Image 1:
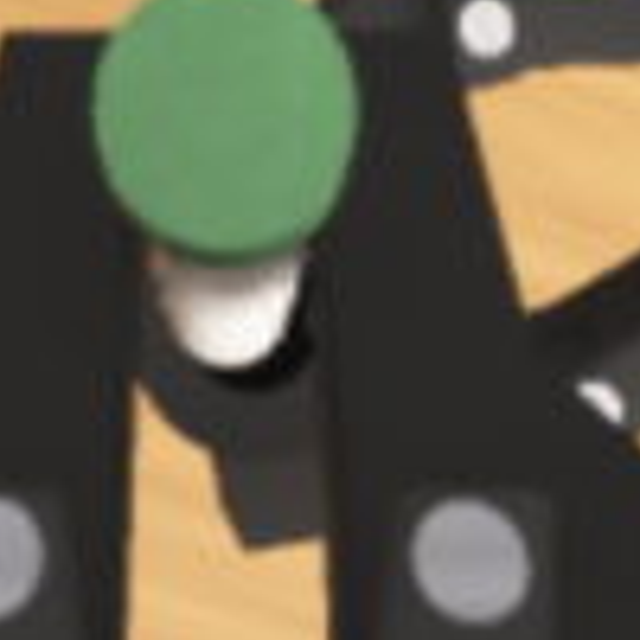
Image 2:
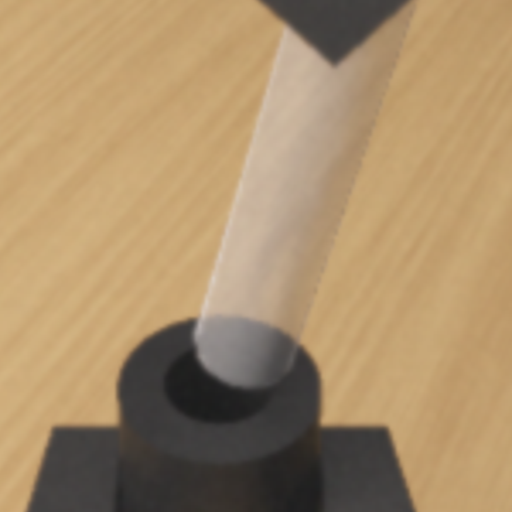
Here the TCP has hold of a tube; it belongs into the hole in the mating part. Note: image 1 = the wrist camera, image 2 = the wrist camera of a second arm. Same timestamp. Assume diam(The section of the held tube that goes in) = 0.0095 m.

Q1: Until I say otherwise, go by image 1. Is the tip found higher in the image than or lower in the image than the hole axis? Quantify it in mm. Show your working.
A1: Tip at (225, 292), hole at (252, 313)
Gap along the axis ≈ 1.8 mm
Pushed straight in, it lands at (224, 289)
Its miss has a component of 25.0 px toward the top of the picture
Scale that way ≈ 14.81 px/mm
Offset = 25.0 / 14.81 = 1.7 mm
Answer: Higher, 1.7 mm
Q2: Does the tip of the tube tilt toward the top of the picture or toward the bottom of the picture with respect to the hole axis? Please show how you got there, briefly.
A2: Tip at (225, 292)
50 mm back along its center line: (225, 182)
If it were straight, that would be at (268, 445)
The difference has a component of 258.8 px toward the top of the picture
At about 21.94 px/mm, that's 258.8 / 21.94 = 11.8 mm
Its rear end leans asin(11.8 / 50) = 14° that way, so its tip points toward the bottom of the picture
Answer: Down
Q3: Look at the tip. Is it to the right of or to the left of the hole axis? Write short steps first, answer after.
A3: Tip at (225, 292), hole at (252, 313)
Gap along the axis ≈ 1.8 mm
Pushed straight in, it lands at (224, 289)
Its miss has a component of 27.9 px to the left
Scale that way ≈ 13.12 px/mm
Offset = 27.9 / 13.12 = 2.1 mm
Answer: Left
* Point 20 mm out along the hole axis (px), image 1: (270, 363)
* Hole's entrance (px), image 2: (219, 382)
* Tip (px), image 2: (241, 354)
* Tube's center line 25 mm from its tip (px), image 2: (312, 132)
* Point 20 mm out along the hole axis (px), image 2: (218, 202)
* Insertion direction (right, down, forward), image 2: [0.01, 0.92, 0.39]
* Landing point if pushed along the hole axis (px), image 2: (241, 369)
